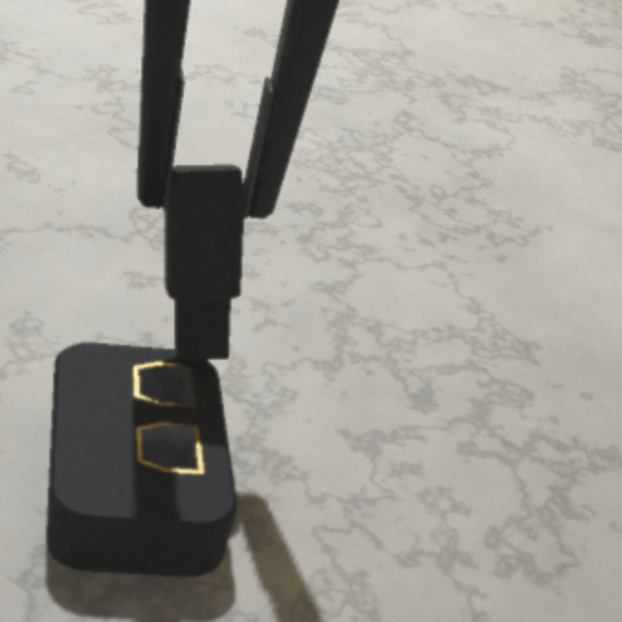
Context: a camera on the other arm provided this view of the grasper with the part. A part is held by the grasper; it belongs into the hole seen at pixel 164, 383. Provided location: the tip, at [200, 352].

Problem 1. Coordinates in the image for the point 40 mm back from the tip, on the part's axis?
[203, 179]
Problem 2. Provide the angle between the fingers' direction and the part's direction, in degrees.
21 degrees
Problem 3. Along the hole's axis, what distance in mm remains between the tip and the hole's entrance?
4.0 mm
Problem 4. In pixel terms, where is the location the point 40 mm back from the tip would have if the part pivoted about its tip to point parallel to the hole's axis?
[231, 198]
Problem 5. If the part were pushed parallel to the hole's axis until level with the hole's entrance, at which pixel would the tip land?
[198, 365]
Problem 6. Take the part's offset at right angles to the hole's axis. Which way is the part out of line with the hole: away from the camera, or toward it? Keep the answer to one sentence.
It is out of line away from the camera.
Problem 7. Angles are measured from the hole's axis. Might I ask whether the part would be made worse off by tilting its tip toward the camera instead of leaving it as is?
Yes
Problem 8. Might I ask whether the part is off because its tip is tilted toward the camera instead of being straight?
Yes
